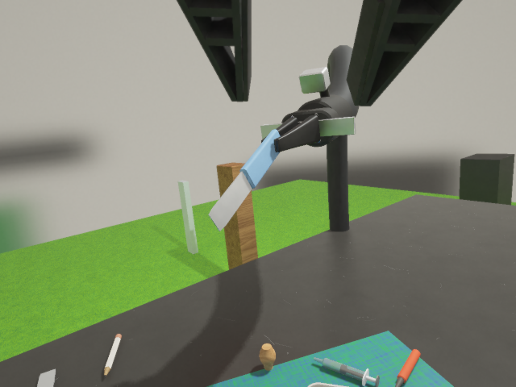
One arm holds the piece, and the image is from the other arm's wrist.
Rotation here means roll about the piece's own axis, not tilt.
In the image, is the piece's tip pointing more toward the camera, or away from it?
Toward
